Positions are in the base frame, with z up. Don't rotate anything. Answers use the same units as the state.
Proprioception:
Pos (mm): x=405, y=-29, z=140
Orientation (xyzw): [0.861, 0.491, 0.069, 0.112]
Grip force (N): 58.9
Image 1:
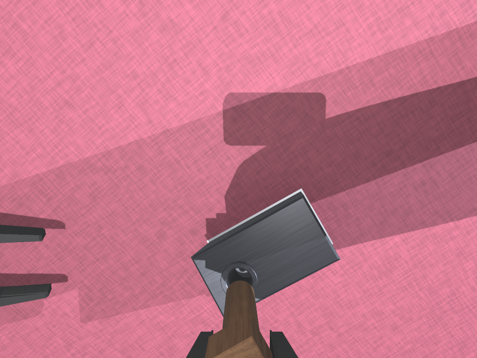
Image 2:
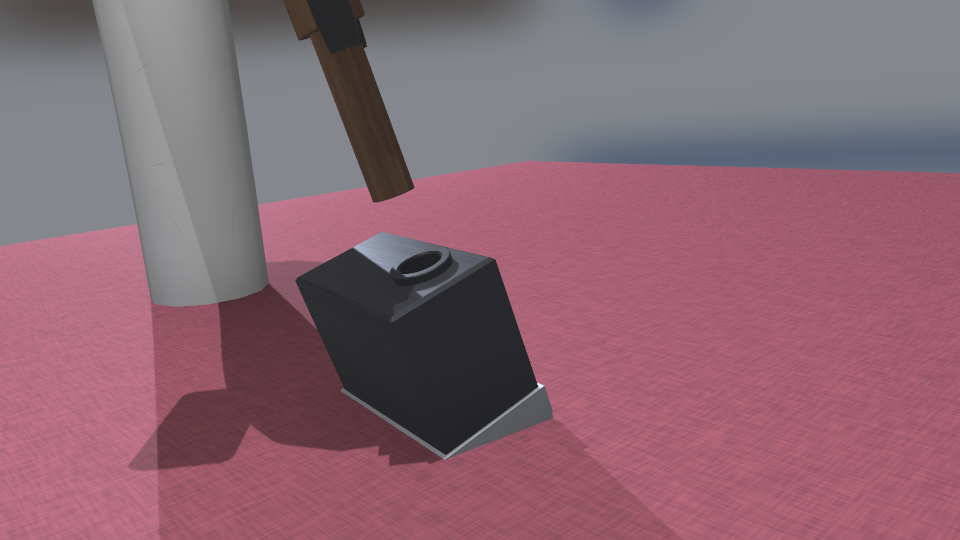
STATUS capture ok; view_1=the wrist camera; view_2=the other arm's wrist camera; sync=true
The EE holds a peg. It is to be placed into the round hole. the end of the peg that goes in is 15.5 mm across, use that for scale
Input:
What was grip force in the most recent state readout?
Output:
58.9 N
